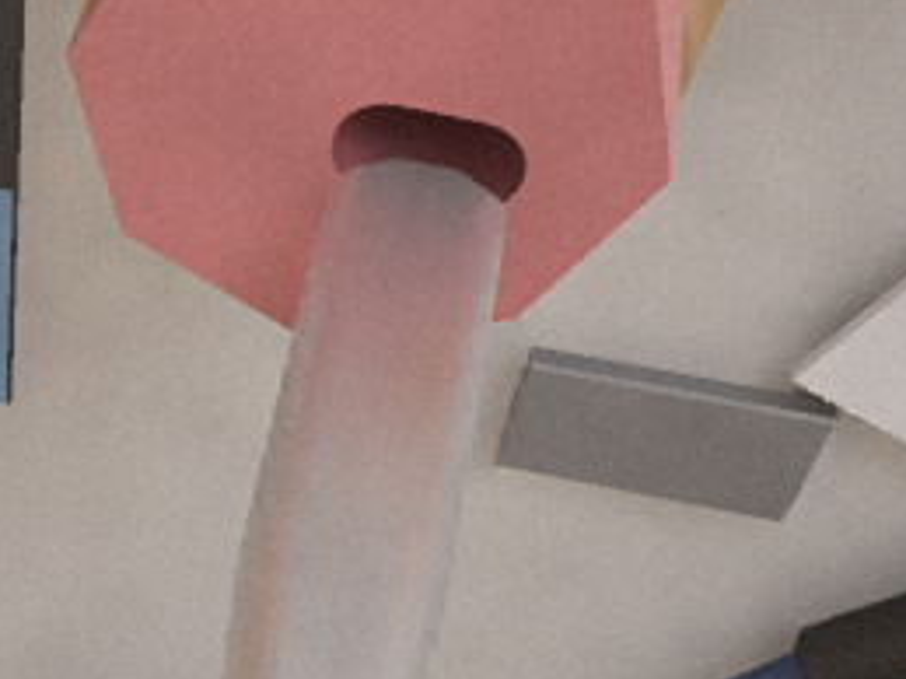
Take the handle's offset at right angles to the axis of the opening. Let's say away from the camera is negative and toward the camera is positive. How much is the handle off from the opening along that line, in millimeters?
-3.1 mm
